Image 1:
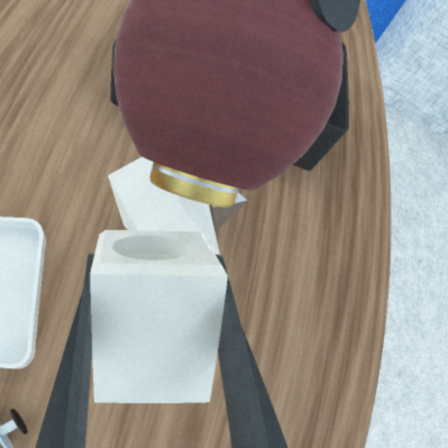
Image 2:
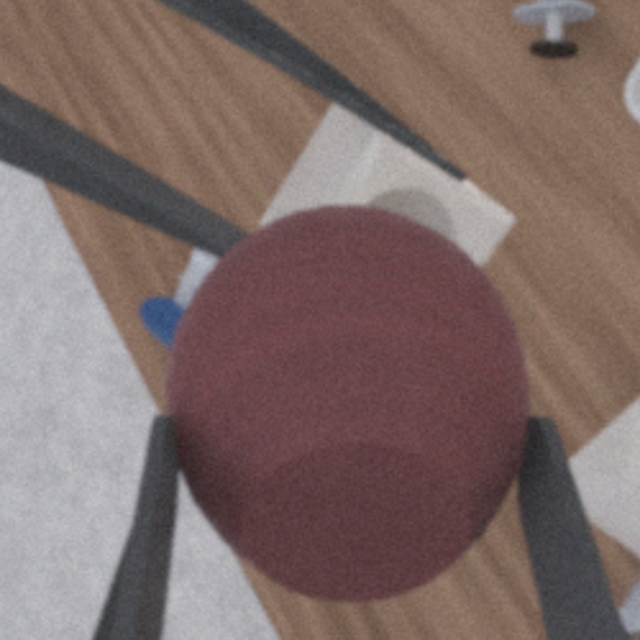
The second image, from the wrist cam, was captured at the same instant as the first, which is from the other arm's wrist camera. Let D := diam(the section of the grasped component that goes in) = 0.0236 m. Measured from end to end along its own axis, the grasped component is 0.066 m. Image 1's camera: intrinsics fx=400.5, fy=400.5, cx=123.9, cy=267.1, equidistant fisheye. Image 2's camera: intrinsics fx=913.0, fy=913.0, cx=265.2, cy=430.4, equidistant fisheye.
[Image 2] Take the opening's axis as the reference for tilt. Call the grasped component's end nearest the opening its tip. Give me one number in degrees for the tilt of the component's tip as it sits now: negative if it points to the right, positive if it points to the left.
-8°
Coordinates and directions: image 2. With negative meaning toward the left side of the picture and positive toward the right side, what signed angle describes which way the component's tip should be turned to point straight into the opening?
-8°
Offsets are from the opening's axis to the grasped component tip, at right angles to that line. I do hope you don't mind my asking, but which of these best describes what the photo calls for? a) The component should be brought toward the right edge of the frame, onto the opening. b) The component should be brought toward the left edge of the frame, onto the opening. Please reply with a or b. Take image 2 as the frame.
a
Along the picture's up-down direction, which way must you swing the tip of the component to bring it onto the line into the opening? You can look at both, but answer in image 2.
Downward
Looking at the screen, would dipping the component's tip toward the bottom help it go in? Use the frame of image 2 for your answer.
Yes
